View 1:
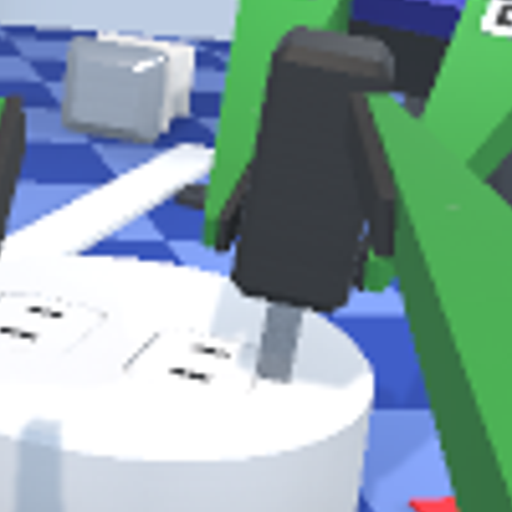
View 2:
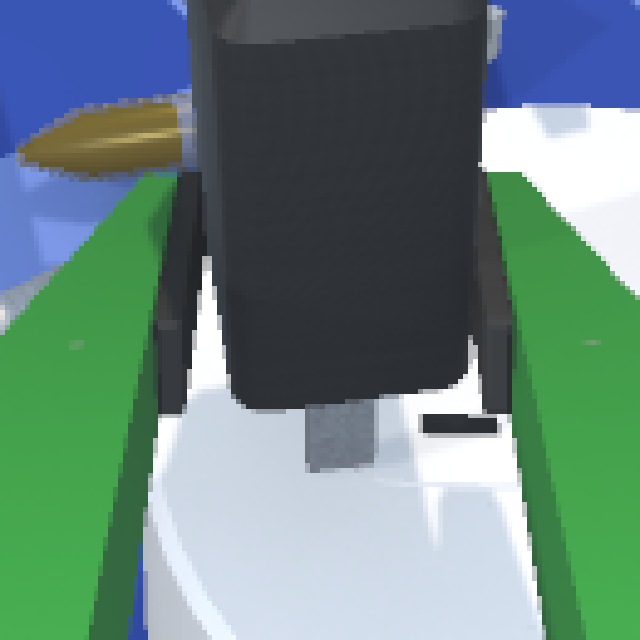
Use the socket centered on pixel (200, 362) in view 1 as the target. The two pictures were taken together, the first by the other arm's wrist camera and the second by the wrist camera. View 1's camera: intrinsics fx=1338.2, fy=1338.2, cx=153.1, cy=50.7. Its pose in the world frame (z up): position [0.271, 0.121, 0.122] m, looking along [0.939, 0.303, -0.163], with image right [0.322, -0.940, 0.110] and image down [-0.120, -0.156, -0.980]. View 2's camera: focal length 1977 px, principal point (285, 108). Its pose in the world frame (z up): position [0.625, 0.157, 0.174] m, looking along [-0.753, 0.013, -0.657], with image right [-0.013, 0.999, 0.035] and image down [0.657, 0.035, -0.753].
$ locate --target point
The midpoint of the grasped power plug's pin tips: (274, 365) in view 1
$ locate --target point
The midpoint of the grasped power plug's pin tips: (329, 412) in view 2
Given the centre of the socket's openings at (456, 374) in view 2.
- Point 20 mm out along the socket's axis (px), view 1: (213, 257)
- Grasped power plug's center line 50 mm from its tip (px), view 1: (325, 102)
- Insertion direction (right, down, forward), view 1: [-0.11, 0.98, 0.16]
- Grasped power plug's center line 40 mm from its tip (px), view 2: (326, 98)
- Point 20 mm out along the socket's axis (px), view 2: (476, 229)
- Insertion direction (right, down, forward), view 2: [-0.03, 0.75, 0.66]
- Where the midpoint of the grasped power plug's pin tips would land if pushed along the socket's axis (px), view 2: (329, 415)
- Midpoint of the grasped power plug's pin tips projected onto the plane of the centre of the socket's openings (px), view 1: (274, 367)

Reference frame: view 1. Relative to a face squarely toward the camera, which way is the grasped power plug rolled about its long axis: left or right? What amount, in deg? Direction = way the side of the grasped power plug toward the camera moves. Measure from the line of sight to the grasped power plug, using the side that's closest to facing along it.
Can't tell exactly from this view: somewhere between 6° left and 25° right. A closer look or another angle would help.

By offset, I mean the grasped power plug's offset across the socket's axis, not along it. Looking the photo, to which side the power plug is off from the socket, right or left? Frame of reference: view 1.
Right

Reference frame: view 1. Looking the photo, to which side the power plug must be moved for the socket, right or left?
Left

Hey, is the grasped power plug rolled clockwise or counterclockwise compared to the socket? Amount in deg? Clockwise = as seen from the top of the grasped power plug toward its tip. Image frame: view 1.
Counterclockwise, 9°

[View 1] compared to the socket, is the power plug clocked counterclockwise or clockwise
counterclockwise

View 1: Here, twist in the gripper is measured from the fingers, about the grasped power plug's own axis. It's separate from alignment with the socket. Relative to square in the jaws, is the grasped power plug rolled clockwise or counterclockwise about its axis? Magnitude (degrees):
Counterclockwise, 9°

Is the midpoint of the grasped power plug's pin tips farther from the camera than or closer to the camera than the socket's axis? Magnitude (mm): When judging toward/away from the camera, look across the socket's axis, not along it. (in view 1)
Farther, 2.8 mm

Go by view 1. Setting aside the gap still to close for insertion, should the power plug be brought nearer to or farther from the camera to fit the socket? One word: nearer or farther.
nearer

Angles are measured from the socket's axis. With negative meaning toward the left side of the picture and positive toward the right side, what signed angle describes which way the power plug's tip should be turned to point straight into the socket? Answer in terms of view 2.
-3°
